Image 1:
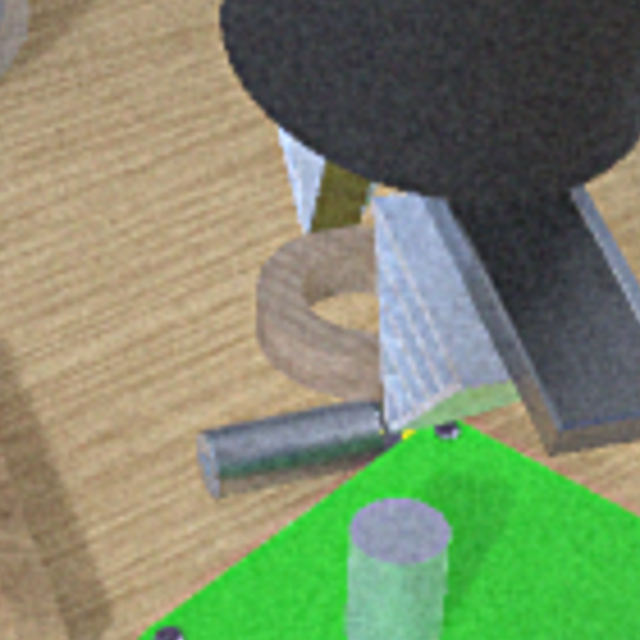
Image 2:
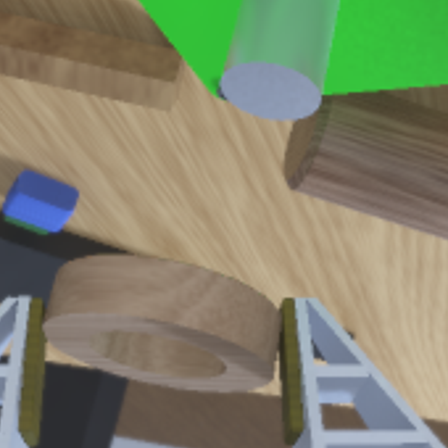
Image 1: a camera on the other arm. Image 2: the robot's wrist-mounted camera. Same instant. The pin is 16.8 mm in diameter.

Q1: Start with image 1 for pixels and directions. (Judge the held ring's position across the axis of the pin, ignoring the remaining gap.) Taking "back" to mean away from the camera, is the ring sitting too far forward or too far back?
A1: too far back

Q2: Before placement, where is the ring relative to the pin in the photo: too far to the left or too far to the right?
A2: It's too far to the left.

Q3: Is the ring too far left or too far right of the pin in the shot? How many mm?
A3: Left, 8 mm

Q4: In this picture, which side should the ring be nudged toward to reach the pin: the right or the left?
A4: It should be nudged toward the right.

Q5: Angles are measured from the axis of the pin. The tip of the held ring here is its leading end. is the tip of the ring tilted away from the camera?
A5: yes
